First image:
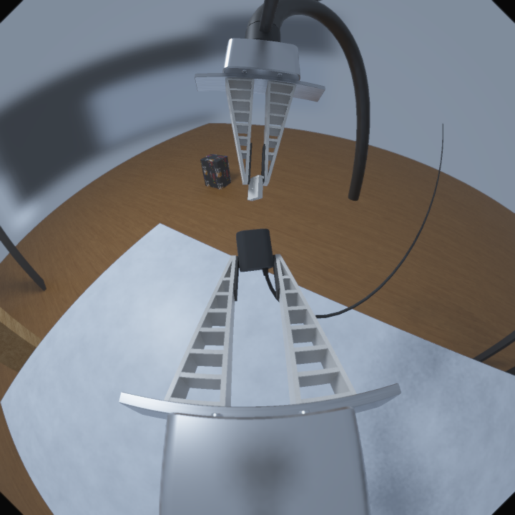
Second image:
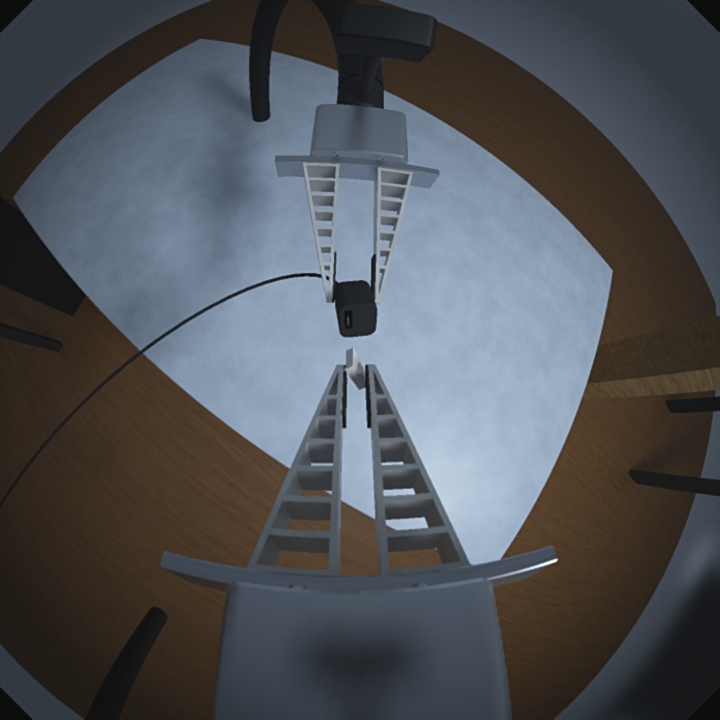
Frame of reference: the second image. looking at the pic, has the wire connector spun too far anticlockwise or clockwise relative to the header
anticlockwise
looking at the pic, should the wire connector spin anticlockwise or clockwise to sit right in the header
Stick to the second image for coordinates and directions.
clockwise
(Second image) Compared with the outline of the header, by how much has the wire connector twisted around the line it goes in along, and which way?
Anticlockwise, 28°.
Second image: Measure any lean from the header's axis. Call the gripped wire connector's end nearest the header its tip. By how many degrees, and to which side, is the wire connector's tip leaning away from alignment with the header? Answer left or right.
7 degrees, right
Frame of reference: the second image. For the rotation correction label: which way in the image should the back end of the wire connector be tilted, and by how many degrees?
Right, 7°
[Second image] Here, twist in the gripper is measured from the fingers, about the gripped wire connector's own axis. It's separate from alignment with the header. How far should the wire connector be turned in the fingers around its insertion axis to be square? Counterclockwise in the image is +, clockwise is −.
-28°
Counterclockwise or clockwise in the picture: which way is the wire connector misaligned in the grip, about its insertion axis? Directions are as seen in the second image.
counterclockwise
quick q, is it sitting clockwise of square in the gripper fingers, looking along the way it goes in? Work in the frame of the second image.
no
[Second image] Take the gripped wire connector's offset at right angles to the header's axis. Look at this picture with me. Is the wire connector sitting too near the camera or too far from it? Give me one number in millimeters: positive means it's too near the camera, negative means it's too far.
-4.1 mm
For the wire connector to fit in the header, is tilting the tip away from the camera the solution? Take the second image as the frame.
No
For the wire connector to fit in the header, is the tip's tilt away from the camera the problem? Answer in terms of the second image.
Yes
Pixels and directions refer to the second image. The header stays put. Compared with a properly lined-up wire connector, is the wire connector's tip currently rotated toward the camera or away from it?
The tip is rotated 12° away from the camera.
